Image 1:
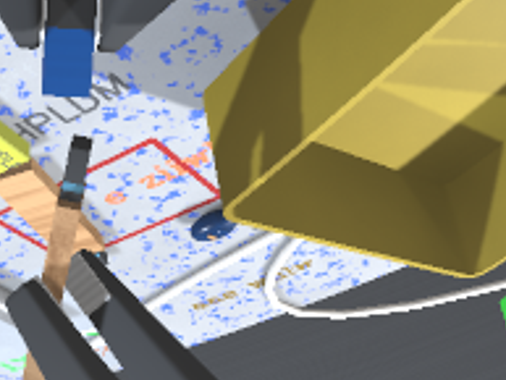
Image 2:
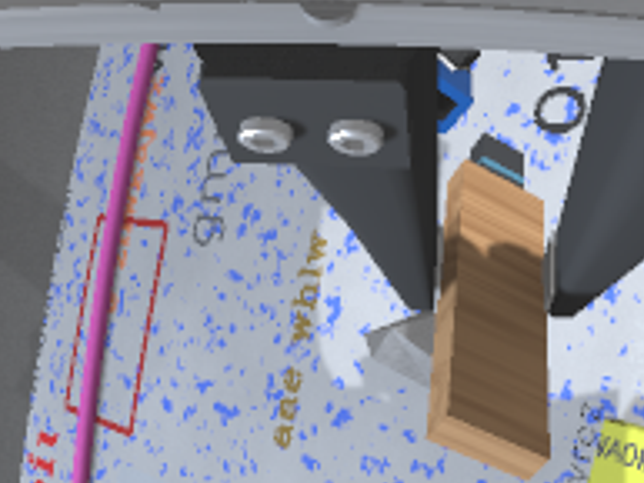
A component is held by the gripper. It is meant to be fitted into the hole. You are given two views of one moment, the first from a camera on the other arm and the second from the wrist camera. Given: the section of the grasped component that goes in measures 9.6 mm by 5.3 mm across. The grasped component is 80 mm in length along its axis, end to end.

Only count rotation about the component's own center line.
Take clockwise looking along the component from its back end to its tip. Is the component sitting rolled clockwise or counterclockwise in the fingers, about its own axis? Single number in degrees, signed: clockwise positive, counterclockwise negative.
29
